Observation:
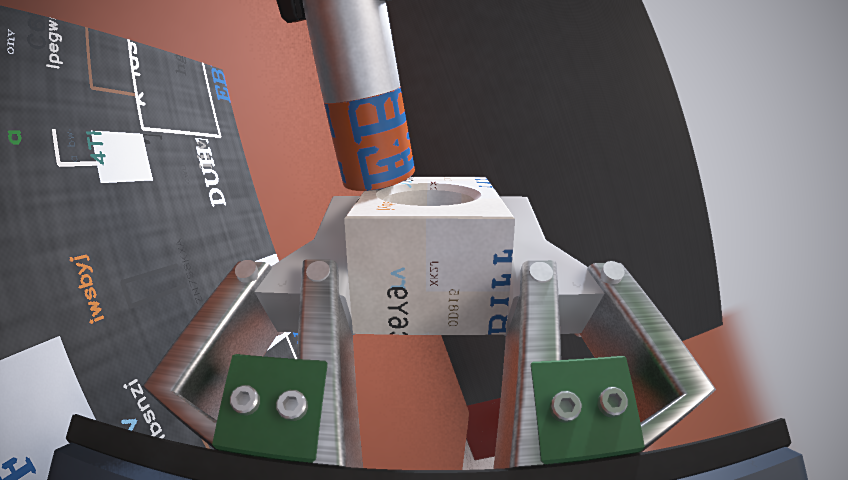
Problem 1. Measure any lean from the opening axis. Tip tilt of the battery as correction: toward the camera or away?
As correction, the tip should be tilted 9.8° toward the camera.

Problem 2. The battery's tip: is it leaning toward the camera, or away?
away

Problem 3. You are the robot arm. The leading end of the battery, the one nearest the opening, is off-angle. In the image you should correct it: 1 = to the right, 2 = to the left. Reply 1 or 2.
2

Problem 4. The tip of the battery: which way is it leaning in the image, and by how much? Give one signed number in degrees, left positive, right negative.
-9.2°

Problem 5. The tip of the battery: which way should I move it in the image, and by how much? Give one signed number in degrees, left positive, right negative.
9.2°

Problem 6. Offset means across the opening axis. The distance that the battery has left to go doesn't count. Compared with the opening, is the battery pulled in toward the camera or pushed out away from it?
Pushed out

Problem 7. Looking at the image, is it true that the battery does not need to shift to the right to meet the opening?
No

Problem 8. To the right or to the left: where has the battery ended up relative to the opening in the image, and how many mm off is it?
To the left, 12 mm

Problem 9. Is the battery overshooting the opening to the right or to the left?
left
